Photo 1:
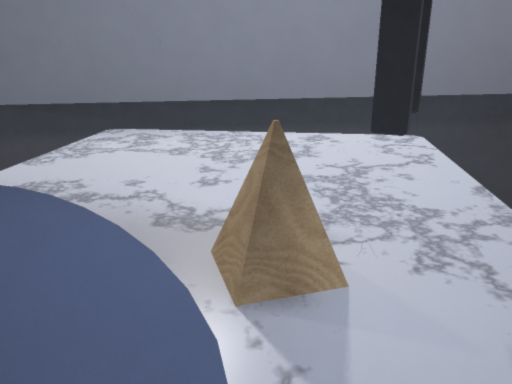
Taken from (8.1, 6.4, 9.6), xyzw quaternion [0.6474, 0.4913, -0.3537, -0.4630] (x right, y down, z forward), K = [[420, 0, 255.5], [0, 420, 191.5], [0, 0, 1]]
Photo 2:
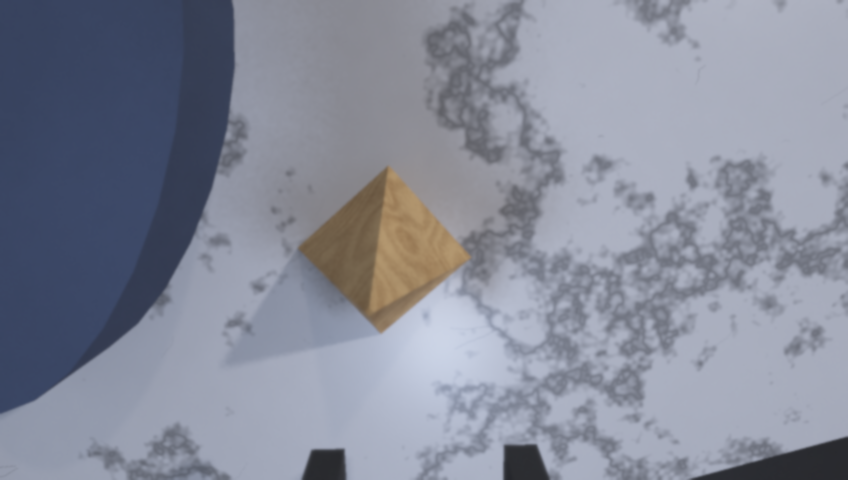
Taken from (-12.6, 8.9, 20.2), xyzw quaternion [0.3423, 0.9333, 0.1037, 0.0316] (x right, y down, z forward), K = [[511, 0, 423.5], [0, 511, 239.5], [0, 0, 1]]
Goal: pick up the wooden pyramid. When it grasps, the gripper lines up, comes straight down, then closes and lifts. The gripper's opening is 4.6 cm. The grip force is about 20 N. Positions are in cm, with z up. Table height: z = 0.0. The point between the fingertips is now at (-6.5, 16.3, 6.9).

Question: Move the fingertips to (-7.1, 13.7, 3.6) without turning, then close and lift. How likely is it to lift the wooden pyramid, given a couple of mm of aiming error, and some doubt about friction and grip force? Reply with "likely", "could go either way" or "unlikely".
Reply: unlikely

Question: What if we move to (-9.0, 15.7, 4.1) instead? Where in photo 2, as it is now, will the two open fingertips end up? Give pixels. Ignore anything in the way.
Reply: (398, 357) and (535, 354)

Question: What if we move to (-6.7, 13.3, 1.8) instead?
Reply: (316, 321) and (437, 319)

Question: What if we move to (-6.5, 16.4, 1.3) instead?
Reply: (365, 375) and (480, 372)
